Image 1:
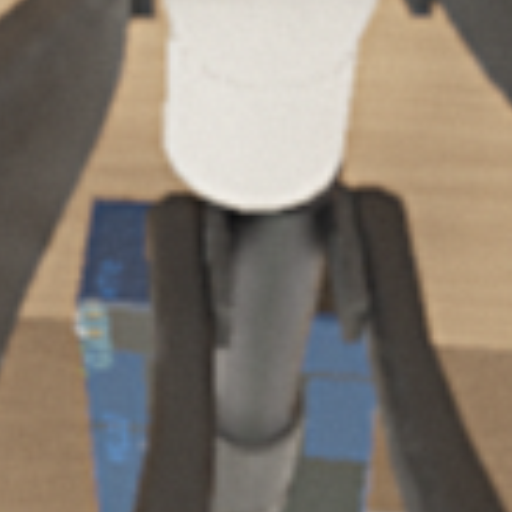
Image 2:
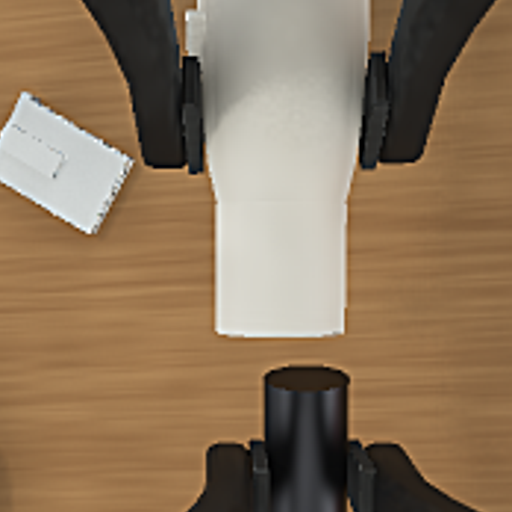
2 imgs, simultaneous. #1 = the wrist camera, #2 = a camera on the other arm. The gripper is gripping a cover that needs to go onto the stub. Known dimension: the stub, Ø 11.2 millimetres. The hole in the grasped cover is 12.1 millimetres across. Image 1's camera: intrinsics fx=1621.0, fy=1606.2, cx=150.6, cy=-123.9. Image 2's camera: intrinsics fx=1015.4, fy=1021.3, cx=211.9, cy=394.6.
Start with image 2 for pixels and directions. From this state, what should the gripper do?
Tilt the cover's tail end 11° closer to the camera, pivoting on its leading end. Shift the cover 3.4 mm right and 1.3 mm farther from the camera. Then guide it straight on.
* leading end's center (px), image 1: [253, 140]
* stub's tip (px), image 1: [284, 162]
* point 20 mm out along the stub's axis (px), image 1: [300, 52]
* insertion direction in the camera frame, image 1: [-0.01, 0.63, 0.78]
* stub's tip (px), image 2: [306, 377]
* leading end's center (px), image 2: [280, 332]
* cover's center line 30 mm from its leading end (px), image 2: [282, 89]
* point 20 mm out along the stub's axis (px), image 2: [307, 224]
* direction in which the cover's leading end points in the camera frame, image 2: [0.00, 0.99, 0.14]
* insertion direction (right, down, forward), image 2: [0.02, 0.95, 0.32]
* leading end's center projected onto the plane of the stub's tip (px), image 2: [280, 381]
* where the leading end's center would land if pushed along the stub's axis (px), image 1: [249, 173]
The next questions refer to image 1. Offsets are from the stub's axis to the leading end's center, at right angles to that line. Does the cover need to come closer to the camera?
No.
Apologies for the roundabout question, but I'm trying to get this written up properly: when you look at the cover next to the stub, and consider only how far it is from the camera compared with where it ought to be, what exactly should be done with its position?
Move it farther from the camera
